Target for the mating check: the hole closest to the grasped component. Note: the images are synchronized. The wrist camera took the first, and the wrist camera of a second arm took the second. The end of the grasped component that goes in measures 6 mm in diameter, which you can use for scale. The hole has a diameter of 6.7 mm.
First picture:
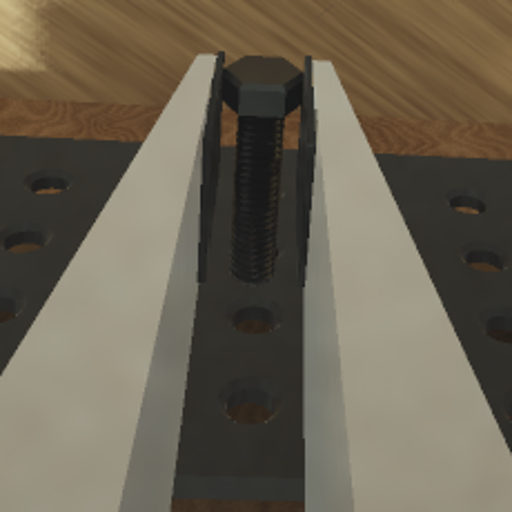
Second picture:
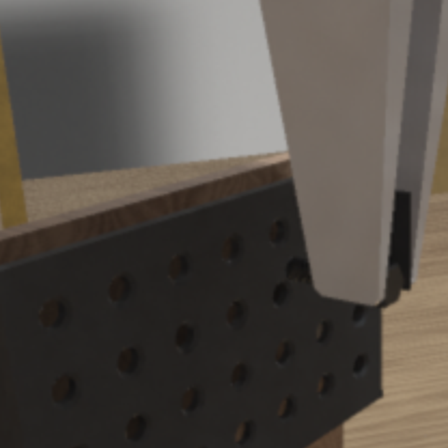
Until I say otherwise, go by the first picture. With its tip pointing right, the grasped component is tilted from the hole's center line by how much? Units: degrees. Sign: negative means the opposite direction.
0
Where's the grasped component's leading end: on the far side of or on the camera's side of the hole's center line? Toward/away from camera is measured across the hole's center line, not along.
Far side
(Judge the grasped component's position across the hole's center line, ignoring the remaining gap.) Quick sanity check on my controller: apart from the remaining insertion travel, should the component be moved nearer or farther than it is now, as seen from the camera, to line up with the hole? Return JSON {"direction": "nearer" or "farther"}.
{"direction": "nearer"}
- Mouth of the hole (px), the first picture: [250, 399]
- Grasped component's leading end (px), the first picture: [251, 273]
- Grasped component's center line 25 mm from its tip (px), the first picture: [262, 99]
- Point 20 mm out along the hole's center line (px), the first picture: [258, 272]
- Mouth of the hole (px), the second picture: [233, 250]
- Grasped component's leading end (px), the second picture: [291, 268]
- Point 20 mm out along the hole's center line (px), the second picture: [295, 260]
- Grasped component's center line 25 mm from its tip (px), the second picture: [378, 283]
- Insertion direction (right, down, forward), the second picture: [-0.74, -0.18, 0.64]
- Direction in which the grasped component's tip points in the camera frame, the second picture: [-0.74, -0.18, 0.64]
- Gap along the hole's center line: 0.0181 m
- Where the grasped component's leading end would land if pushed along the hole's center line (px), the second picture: [236, 258]
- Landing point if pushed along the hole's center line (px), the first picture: [245, 386]
